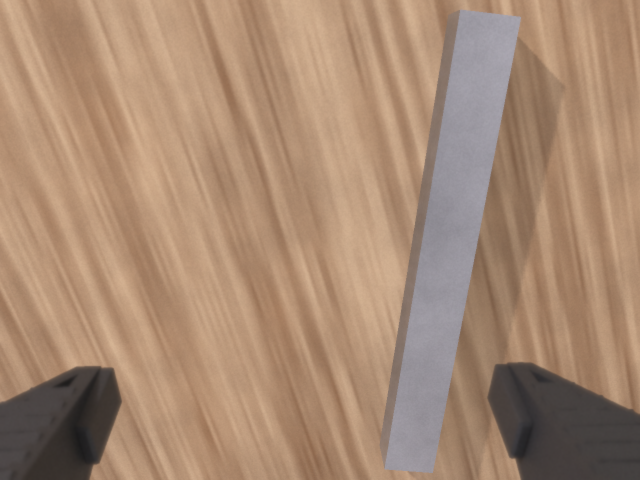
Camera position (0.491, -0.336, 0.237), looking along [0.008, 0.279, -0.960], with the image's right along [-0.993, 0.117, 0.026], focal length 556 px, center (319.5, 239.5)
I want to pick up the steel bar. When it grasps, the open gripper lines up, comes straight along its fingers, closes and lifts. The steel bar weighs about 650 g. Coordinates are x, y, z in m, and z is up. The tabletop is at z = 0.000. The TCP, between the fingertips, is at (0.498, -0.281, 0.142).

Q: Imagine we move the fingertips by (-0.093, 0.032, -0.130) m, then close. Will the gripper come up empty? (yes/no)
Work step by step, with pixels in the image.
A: Open fingertips: (447, 265) and (610, 264)
Their height above the table: 0.012 m
Way in: a finger hits the steel bar at (436, 282).
Answer: yes

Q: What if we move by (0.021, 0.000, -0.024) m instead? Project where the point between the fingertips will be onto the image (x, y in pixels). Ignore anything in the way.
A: (215, 338)

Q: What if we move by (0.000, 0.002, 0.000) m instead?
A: (307, 389)

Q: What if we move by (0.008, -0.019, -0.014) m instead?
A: (256, 270)

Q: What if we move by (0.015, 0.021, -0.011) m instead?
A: (250, 448)

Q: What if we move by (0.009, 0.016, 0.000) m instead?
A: (273, 457)

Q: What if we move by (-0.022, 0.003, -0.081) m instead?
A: (373, 254)

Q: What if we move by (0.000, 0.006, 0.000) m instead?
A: (309, 408)
